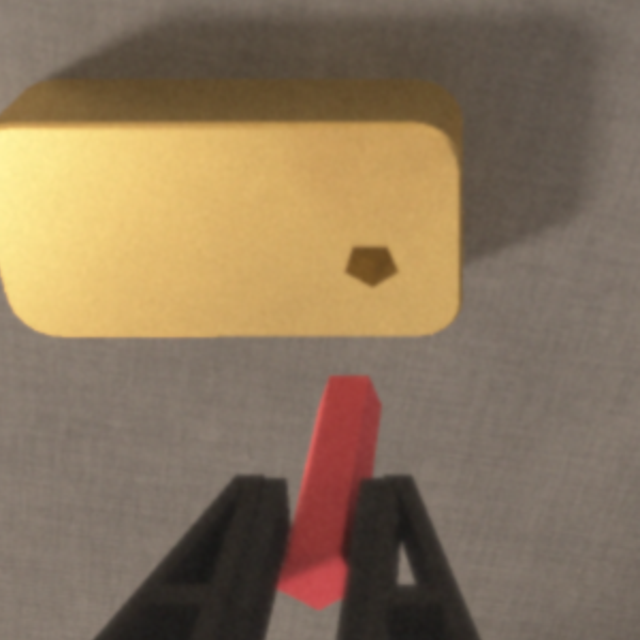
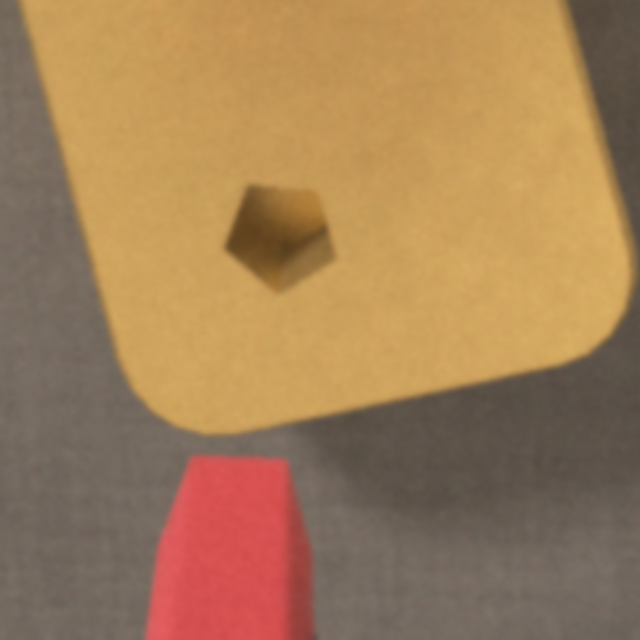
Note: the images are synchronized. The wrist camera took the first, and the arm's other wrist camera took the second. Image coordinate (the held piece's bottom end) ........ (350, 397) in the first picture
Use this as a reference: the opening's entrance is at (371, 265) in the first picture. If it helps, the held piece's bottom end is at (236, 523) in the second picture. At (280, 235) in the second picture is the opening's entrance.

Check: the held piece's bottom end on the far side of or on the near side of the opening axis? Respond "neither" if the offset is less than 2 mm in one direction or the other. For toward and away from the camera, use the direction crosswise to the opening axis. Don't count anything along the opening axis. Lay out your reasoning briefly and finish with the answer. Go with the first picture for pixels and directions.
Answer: The first picture: tip at (350, 397), opening at (371, 265)
The second picture: tip at (236, 523), opening at (280, 235)
Let g be the gap along the axis, d the offset away from the first picture's camera, and s the offset to the right in the first picture
s ≈ 0.0 mm
In the first picture it looks 16.6 mm out along the axis: 0.64 g + 0.77 d = 16.6
In the second picture it looks 0.3 mm across the axis (right is positive): -0.96 d + 0.27 s = 0.3
Solving: g = 26.3 mm, d = -0.3 mm
Answer: neither

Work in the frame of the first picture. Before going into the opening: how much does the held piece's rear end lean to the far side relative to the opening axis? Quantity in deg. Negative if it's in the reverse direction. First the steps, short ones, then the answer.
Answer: If it were straight, the held piece would be seen about 48° from end-on
It's seen about 42° from end-on
Its rear end leans 48 - 42 = 6° to the near side, so its tip points to the far side
Answer: -6
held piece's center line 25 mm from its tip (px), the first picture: (317, 576)
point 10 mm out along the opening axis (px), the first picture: (364, 309)
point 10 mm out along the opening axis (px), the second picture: (266, 321)
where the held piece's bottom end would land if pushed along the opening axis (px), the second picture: (284, 235)
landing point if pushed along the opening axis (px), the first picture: (371, 263)

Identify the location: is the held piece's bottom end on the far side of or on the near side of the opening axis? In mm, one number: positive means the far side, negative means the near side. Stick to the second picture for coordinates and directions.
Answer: -0.1
